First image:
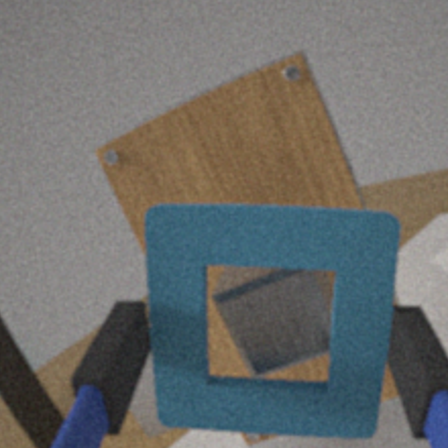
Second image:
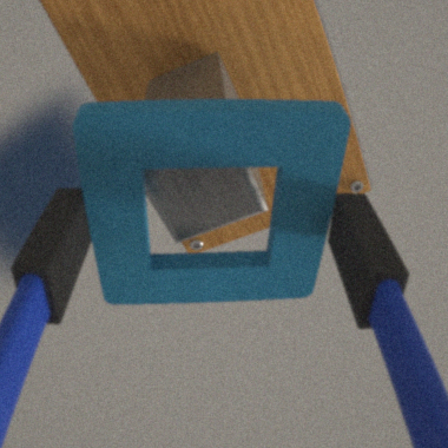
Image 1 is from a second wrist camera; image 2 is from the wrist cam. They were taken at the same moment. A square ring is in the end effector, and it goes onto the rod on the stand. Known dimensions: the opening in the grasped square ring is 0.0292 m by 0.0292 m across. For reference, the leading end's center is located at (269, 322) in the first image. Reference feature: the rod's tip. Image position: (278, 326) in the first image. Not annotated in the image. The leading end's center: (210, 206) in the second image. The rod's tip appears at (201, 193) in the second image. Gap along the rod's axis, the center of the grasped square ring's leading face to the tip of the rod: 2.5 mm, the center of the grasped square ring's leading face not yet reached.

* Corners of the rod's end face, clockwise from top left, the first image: (220, 303), (302, 271), (334, 348), (255, 375)
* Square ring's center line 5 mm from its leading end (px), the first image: (267, 330)
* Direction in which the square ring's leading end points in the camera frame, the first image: [0.05, -0.35, 0.94]
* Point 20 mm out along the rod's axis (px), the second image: (203, 249)
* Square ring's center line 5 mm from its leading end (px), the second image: (211, 220)
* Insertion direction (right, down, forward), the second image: [-0.07, -0.59, 0.81]
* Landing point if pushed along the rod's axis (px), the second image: (209, 200)
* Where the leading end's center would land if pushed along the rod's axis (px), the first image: (269, 318)
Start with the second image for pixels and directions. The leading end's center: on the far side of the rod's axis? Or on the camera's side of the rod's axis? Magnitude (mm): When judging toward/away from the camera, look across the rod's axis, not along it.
Far side, 2.1 mm
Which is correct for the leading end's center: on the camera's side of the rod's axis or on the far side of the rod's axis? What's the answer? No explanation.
Far side
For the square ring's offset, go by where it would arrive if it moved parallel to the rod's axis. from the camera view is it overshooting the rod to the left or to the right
to the right
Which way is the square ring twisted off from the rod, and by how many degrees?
Clockwise, 24°
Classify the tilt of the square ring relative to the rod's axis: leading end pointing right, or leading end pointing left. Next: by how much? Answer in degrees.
Left, 1 degree
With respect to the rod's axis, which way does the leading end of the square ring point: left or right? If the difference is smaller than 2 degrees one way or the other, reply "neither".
neither
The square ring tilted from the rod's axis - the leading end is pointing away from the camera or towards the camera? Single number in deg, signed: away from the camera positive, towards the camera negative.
-4
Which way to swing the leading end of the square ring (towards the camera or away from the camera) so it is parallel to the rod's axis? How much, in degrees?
Away, 4 degrees
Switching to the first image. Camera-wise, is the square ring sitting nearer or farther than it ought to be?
nearer
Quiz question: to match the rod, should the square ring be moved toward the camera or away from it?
Away from it
